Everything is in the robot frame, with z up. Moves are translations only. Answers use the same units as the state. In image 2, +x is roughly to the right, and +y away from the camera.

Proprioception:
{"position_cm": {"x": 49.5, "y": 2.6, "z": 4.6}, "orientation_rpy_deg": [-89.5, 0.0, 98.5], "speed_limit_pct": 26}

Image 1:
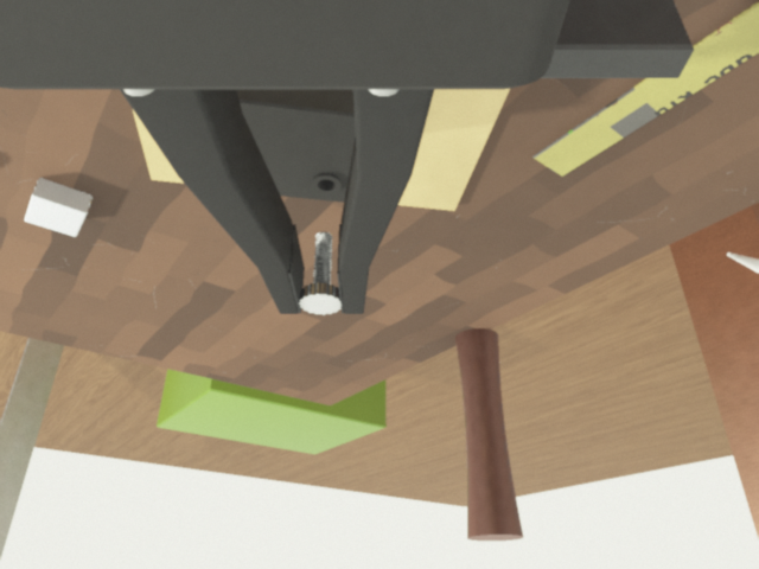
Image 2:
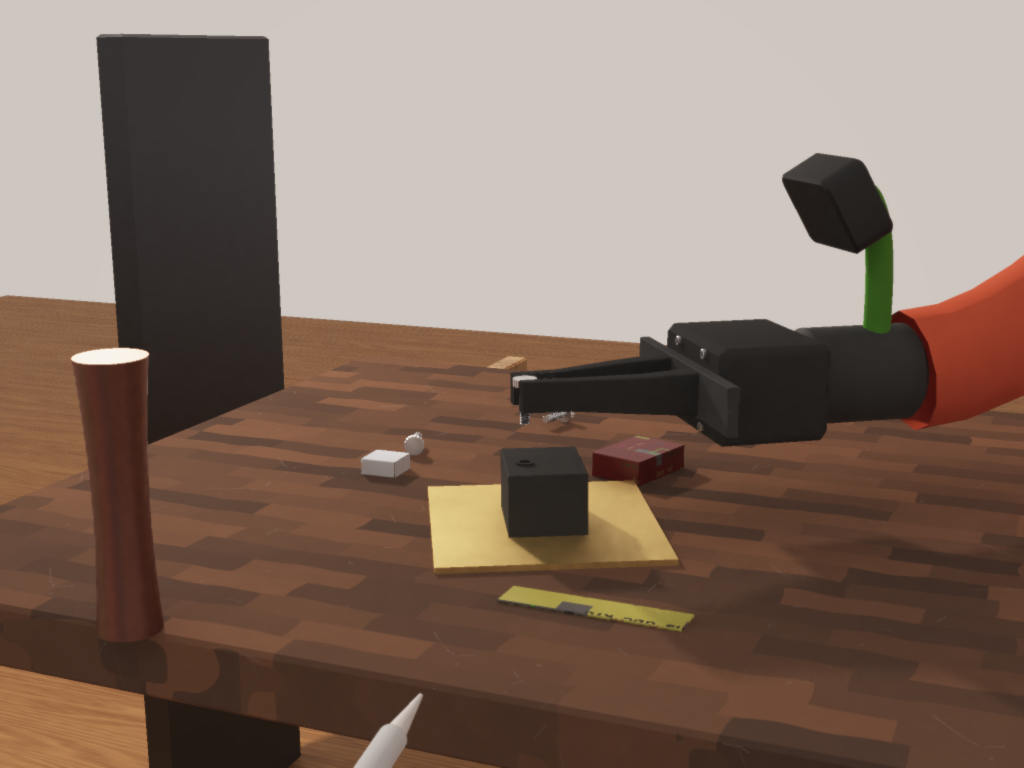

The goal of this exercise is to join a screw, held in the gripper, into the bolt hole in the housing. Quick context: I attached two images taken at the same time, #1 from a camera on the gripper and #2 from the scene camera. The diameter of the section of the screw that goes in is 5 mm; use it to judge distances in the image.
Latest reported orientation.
[-89.5, 0.0, 98.5]
